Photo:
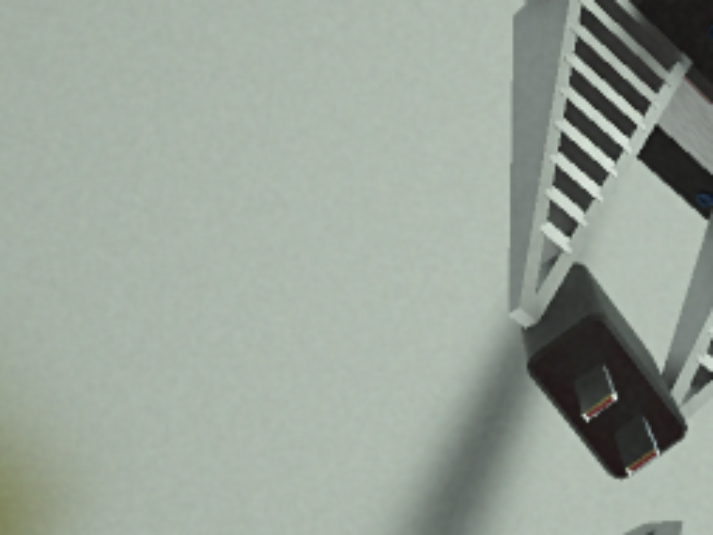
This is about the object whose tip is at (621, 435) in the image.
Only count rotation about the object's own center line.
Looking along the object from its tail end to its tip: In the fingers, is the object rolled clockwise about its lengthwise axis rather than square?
No

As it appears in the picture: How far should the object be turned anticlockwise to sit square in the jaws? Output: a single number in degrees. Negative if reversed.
13
